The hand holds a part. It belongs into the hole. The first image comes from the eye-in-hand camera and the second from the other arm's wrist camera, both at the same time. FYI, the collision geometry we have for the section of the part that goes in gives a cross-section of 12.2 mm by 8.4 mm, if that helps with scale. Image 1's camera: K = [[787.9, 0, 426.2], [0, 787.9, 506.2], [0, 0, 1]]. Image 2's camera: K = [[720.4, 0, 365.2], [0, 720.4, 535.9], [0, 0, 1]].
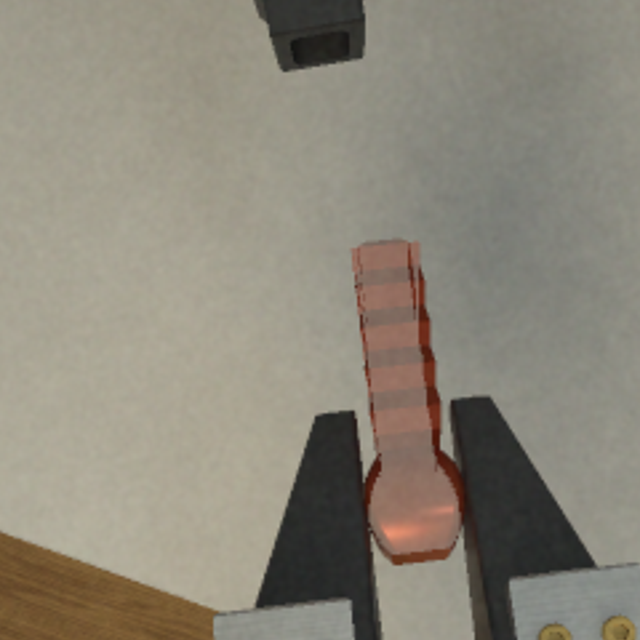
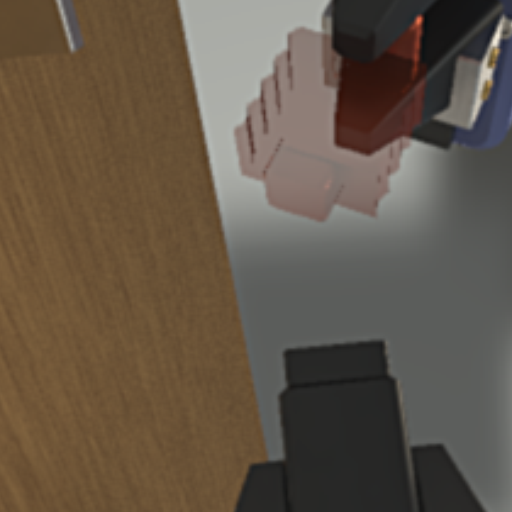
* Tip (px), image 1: [384, 259]
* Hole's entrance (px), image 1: [320, 48]
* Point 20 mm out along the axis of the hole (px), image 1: [347, 188]
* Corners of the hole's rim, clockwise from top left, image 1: [288, 39], [349, 29], [349, 56], [295, 66]
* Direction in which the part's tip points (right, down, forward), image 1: [-0.12, -0.97, 0.23]
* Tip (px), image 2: [294, 198]
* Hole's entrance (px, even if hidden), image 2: [335, 362]
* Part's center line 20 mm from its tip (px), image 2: [335, 120]
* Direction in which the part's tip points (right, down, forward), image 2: [-0.35, 0.88, -0.31]
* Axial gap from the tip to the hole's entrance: 31.2 mm
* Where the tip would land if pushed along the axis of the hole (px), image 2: [312, 354]
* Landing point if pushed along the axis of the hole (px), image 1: [345, 52]
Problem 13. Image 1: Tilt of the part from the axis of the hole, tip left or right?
Right
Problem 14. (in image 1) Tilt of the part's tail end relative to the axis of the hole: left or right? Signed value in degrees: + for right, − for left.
-3.5
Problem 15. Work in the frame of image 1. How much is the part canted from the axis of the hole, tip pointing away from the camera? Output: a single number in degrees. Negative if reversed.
27.5
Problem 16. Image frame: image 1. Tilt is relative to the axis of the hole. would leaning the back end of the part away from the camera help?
yes
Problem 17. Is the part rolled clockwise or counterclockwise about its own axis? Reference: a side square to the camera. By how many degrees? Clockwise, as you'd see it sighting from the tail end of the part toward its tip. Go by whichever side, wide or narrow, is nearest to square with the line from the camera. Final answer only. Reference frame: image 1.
Clockwise, 1.7°
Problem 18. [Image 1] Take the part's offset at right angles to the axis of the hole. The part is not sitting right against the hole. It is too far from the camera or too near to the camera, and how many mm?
Too far from the camera, by 4.1 mm.
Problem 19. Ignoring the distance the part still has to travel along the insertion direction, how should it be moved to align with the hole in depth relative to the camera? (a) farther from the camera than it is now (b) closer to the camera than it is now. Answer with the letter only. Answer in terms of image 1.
b
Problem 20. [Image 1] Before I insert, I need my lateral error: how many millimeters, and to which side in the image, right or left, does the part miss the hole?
3.7 mm, right
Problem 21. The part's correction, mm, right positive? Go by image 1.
-3.7 mm
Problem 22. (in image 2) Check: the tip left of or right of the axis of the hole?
Left
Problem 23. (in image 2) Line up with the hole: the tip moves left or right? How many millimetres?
Right, 3.9 mm
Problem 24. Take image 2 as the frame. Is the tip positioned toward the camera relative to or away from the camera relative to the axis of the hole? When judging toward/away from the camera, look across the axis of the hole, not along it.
Toward
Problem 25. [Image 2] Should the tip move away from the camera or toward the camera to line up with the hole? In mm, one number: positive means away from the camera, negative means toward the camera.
3.9
